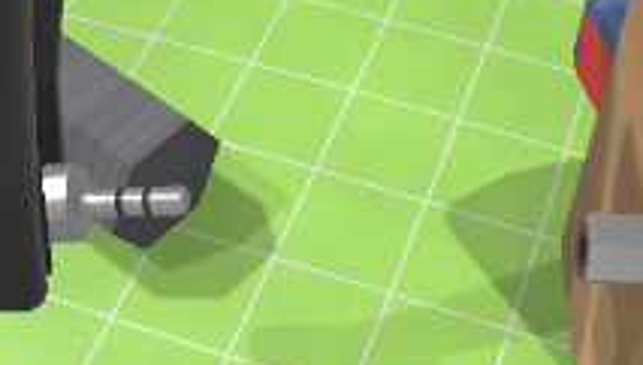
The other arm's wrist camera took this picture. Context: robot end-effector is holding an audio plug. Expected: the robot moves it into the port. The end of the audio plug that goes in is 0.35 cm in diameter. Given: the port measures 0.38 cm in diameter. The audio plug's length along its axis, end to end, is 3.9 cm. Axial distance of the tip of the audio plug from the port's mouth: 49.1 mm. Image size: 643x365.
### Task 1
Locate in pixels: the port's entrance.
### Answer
(582, 248)
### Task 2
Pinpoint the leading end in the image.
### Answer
(187, 200)
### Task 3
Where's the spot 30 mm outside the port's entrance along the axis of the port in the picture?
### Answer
(344, 240)
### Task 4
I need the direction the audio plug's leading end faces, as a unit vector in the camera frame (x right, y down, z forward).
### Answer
[0.99, 0.00, -0.17]
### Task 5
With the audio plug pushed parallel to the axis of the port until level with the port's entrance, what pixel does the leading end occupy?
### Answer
(591, 213)
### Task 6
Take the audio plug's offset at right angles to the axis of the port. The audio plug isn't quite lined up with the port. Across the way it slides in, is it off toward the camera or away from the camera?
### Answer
toward
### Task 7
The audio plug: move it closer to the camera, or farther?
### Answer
Farther
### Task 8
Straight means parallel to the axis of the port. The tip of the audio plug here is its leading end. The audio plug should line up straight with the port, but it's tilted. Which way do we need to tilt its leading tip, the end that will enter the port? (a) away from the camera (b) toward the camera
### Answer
a
